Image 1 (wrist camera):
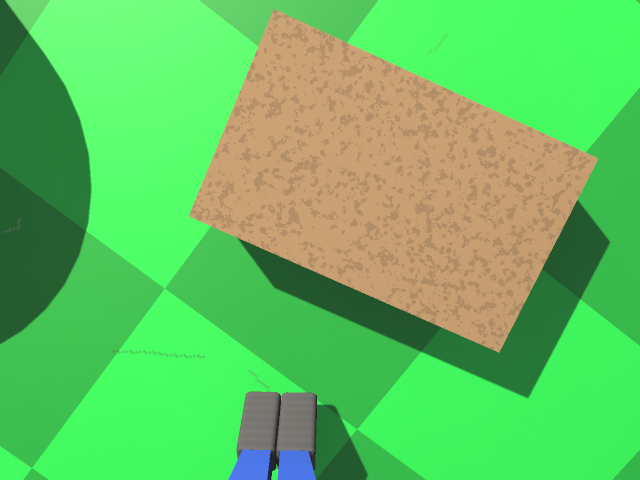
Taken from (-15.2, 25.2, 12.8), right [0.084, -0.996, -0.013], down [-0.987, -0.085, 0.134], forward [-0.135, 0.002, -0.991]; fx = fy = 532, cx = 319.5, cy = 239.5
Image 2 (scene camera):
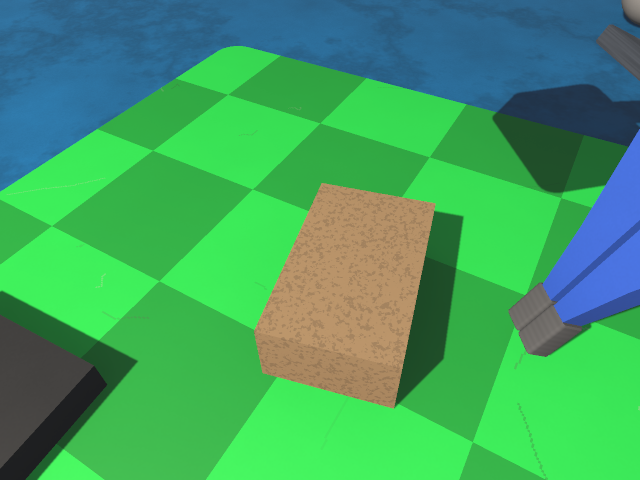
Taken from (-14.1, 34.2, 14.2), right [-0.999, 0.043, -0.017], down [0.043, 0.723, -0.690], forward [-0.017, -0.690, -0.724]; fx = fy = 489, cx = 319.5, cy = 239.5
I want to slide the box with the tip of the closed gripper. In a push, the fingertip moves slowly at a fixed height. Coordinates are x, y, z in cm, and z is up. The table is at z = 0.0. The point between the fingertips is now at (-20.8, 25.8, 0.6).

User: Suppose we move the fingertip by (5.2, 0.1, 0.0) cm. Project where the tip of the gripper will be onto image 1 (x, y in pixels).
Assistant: (293, 185)

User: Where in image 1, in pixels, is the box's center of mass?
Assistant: (384, 185)

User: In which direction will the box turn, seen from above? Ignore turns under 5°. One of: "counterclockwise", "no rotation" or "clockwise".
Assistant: clockwise
